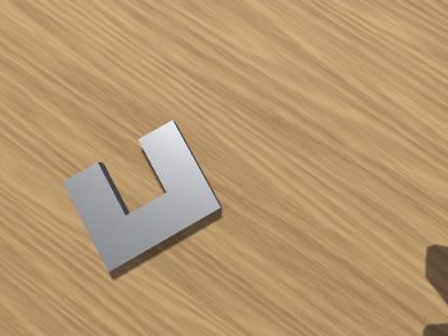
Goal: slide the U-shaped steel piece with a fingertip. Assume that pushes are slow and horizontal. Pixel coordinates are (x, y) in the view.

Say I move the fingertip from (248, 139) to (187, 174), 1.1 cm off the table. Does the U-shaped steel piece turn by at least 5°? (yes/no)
no
